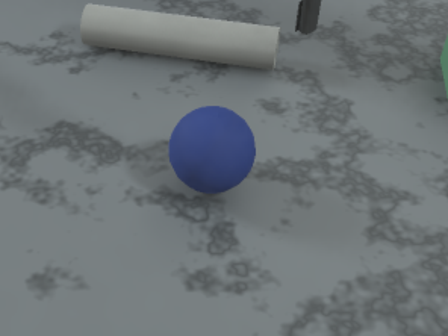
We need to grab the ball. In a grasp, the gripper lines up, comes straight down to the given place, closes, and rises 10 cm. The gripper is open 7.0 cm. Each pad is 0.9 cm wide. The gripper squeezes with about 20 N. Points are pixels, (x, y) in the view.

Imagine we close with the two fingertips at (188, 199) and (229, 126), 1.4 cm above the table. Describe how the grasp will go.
It's held firmly, and lifts cleanly.
